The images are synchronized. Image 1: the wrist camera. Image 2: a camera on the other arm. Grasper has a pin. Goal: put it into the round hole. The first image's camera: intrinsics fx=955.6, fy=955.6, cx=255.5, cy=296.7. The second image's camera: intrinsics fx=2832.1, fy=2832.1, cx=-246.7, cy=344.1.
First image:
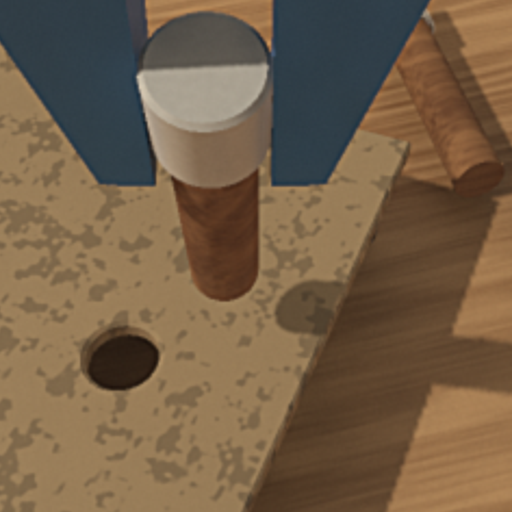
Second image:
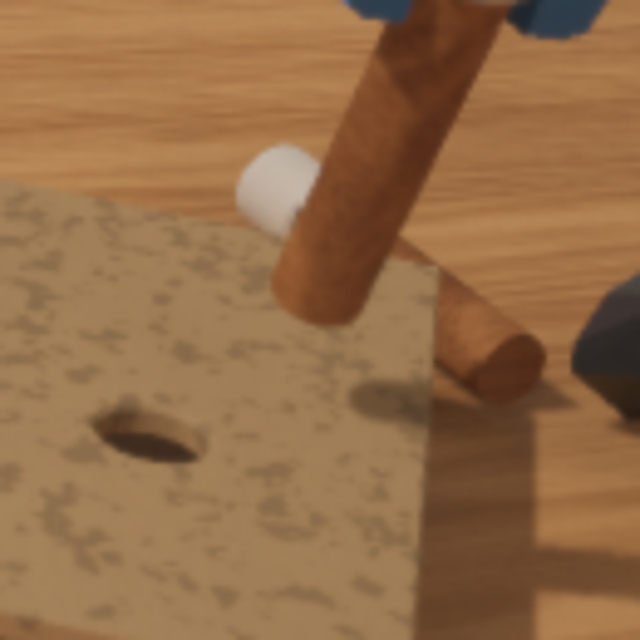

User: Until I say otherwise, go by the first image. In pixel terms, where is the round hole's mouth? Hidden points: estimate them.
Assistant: (121, 355)

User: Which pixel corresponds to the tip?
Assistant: (224, 268)

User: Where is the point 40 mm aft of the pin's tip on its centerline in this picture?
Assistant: (210, 117)

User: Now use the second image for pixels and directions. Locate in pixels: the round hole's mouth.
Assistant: (153, 432)

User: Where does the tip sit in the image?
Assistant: (315, 294)

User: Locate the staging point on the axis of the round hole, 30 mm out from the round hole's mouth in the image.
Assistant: (216, 119)

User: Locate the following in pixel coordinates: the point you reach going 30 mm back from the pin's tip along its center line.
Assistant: (440, 31)

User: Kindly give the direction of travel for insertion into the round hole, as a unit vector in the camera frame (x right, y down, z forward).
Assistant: [-0.11, 0.89, 0.45]

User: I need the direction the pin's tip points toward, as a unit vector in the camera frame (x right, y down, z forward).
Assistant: [-0.21, 0.71, 0.68]

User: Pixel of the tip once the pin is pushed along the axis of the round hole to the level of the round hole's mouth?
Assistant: (290, 407)

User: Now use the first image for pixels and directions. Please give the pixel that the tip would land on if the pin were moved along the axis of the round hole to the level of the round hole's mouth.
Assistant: (231, 318)

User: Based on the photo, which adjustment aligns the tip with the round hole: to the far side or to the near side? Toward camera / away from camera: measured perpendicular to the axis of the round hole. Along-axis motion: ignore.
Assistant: Near side

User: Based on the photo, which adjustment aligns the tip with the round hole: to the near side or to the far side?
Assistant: Near side

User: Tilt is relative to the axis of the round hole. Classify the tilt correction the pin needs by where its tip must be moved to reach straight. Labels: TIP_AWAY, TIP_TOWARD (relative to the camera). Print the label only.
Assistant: TIP_TOWARD

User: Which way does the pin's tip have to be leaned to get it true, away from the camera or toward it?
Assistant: Toward

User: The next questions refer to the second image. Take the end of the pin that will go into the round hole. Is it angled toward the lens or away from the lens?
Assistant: Away from the lens

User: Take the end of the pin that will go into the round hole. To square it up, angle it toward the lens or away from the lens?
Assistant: Toward the lens
